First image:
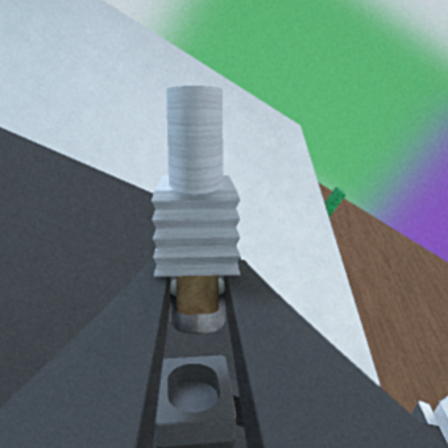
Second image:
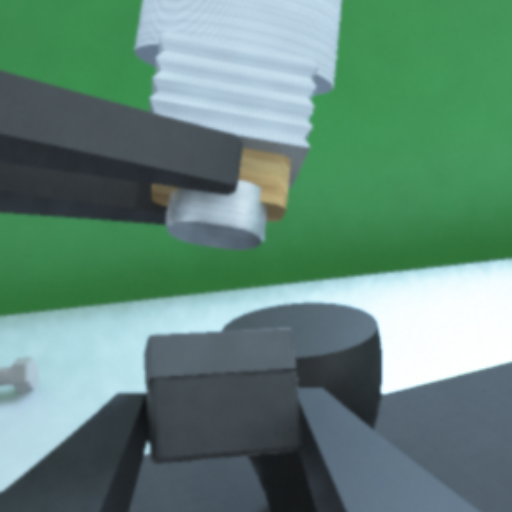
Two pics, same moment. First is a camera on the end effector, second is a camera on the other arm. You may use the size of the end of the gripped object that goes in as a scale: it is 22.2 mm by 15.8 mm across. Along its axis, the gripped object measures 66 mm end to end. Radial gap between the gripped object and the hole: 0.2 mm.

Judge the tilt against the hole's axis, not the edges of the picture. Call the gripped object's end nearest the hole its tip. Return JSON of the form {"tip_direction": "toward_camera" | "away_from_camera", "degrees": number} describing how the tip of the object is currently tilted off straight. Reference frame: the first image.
{"tip_direction": "toward_camera", "degrees": 11}
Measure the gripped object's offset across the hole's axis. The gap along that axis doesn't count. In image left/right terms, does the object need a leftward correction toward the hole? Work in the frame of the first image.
Yes
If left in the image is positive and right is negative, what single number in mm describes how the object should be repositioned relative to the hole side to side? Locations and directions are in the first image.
+2 mm
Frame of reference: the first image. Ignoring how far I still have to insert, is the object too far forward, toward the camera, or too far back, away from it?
It's too far back.
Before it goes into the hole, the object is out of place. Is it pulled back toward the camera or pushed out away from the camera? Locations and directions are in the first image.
Pushed out
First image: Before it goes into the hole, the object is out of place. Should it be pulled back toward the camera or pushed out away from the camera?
Pulled back
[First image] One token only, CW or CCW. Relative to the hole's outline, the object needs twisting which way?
CCW
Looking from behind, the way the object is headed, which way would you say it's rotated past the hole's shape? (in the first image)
Clockwise.
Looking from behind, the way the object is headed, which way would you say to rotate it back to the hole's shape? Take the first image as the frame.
Counterclockwise.
